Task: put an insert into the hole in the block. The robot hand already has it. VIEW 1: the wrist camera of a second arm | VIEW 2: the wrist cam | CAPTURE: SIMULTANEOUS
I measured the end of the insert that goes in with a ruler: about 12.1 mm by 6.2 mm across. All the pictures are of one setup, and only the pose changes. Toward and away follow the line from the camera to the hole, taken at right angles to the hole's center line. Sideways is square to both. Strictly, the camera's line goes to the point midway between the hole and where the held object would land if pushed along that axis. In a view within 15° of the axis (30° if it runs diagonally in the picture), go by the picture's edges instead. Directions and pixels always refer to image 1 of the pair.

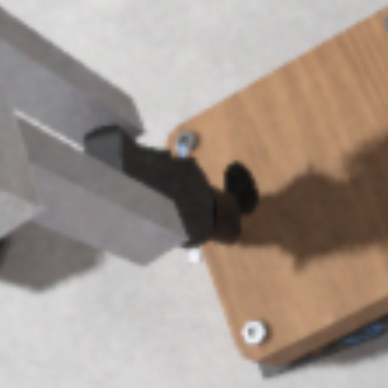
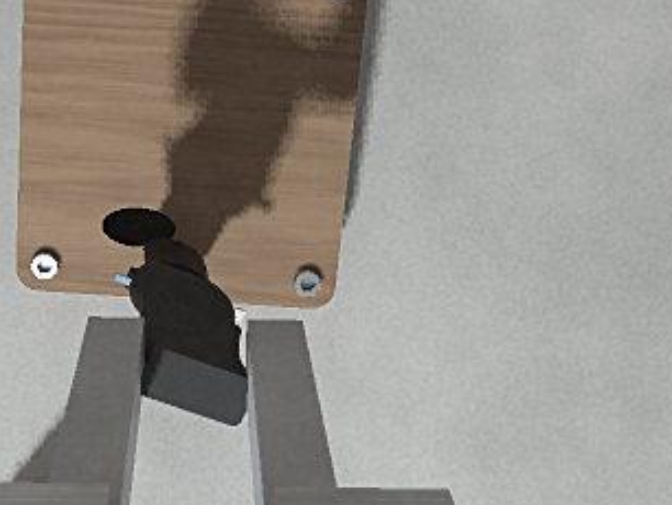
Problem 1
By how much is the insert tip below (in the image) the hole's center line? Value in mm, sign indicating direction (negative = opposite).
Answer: 7
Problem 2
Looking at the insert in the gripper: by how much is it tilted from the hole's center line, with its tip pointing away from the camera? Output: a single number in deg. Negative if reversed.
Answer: 4
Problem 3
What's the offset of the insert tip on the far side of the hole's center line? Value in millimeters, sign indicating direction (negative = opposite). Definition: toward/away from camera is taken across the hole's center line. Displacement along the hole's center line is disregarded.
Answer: -3
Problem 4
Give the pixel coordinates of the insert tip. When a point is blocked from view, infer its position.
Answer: (229, 219)
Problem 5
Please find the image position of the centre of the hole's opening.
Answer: (240, 188)
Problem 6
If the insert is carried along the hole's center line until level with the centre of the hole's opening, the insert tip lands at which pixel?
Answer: (235, 222)
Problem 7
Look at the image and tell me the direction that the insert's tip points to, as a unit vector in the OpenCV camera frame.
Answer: [0.30, 0.28, 0.91]

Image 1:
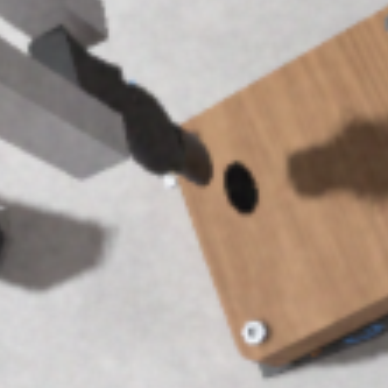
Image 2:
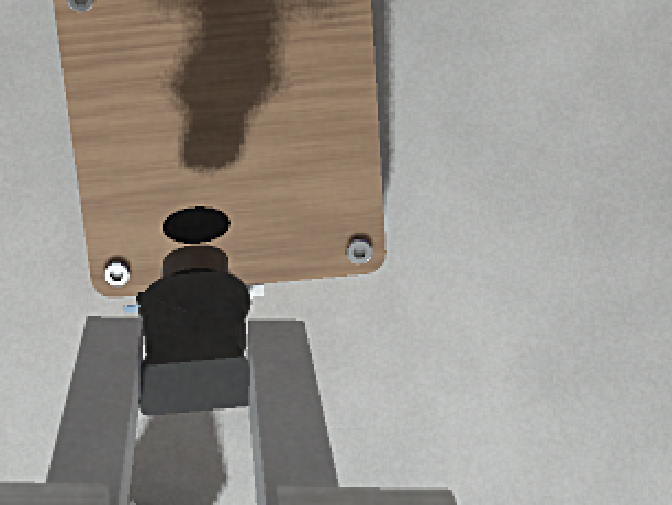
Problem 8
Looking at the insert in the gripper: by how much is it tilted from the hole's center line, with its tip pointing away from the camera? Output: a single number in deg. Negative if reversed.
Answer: 0
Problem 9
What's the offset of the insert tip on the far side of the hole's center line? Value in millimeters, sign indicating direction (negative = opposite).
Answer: 0
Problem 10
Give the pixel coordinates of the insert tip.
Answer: (198, 162)
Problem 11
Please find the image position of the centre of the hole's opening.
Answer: (240, 188)
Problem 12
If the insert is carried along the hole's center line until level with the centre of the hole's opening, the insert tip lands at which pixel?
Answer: (239, 188)
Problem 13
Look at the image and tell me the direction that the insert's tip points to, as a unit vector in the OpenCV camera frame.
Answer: [0.32, 0.36, 0.88]

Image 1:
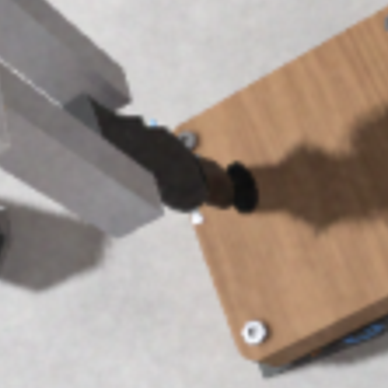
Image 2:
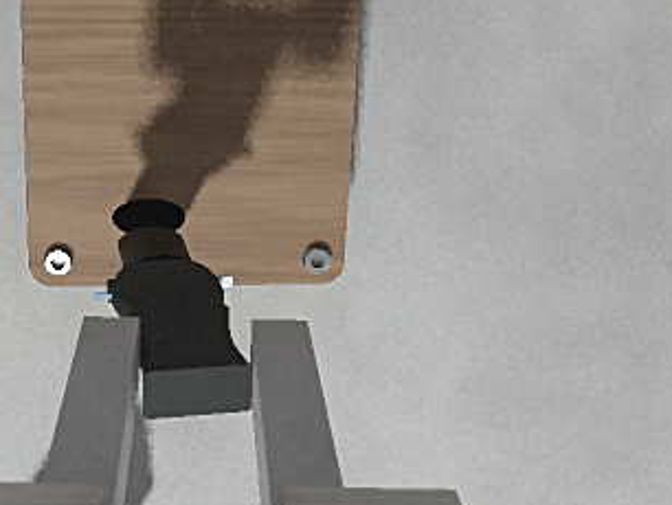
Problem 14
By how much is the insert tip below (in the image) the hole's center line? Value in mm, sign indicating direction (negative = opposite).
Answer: 2
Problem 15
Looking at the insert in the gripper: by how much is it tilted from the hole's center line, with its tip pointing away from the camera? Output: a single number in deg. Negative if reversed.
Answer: 4
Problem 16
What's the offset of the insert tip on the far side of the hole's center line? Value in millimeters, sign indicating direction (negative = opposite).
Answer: 1
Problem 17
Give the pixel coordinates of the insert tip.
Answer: (219, 185)
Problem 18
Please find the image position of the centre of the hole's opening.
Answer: (240, 188)
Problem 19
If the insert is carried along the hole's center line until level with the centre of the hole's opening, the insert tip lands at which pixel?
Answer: (232, 193)
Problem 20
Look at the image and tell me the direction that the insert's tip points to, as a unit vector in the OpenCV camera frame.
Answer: [0.33, 0.24, 0.91]

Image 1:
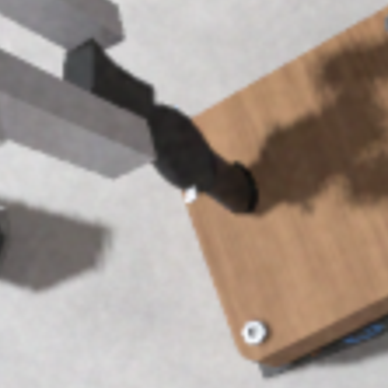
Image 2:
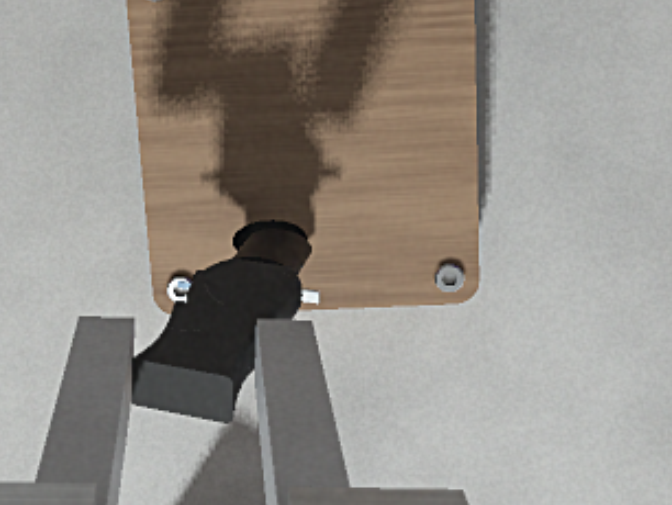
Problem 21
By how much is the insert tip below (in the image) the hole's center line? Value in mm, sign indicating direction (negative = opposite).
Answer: 1
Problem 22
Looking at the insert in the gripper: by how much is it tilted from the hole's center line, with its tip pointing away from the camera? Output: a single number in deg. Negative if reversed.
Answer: -17
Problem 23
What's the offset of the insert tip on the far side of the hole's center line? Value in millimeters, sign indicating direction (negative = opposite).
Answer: -2
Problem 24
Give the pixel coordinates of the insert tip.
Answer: (239, 193)
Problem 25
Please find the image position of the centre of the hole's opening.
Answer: (240, 188)
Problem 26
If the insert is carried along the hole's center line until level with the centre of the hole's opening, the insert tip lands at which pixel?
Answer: (243, 196)
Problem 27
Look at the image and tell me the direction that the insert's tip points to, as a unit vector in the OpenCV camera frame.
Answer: [0.51, 0.51, 0.69]

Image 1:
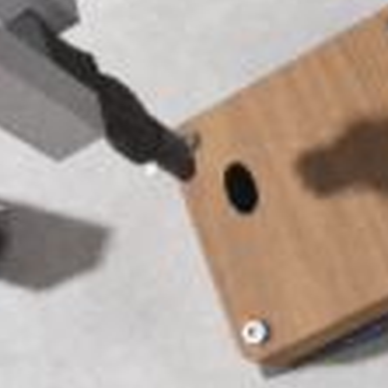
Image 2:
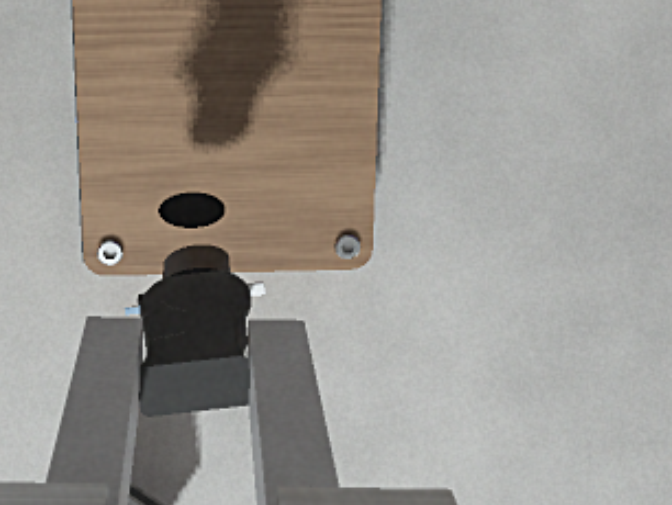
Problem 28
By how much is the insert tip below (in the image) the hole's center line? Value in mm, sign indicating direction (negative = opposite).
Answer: 1
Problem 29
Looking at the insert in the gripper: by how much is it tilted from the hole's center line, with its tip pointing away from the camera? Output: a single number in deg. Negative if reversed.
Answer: -2
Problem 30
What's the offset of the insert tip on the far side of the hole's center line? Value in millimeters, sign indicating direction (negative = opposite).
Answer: 1
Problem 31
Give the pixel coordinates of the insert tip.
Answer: (180, 158)
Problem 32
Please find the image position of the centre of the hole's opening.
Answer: (240, 188)
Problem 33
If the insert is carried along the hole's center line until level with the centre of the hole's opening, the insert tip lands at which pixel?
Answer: (234, 191)
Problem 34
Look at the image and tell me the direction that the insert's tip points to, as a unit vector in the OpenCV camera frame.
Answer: [0.34, 0.40, 0.85]
